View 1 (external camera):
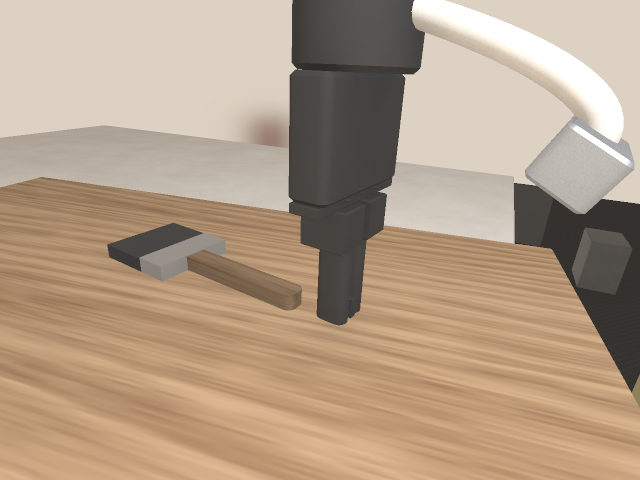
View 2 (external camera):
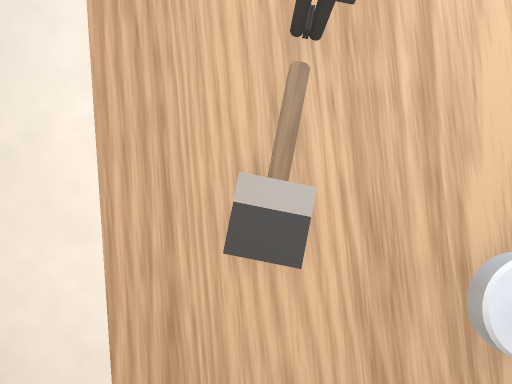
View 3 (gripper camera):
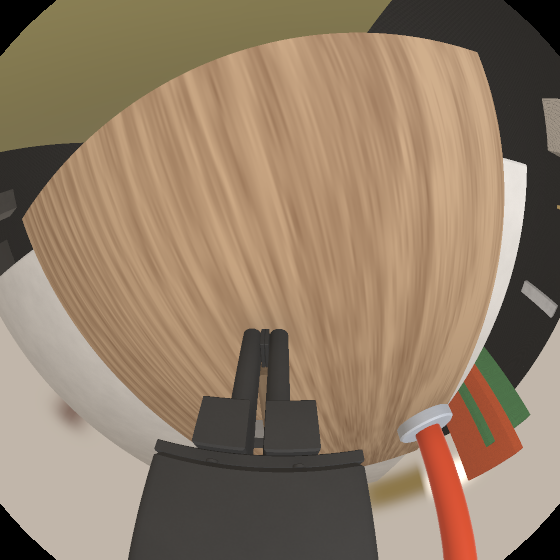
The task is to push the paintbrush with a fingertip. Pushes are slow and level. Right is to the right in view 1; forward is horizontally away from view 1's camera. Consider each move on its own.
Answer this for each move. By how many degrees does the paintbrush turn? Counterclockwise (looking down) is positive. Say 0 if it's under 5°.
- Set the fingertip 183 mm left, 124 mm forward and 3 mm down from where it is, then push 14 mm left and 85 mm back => 18
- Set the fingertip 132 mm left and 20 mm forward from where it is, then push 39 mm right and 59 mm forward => 26
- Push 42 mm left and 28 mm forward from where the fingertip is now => 0
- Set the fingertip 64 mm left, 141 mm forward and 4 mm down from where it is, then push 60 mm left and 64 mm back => 0
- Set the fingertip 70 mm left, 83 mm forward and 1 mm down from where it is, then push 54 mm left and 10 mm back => -15
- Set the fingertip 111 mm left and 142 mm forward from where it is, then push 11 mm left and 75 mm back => 0
